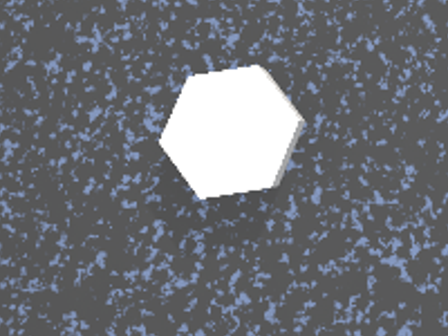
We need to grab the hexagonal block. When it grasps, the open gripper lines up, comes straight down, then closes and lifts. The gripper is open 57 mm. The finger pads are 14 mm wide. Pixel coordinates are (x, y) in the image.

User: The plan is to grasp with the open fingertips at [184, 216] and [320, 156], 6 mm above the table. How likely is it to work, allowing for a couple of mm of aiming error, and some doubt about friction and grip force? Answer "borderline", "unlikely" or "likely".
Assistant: borderline
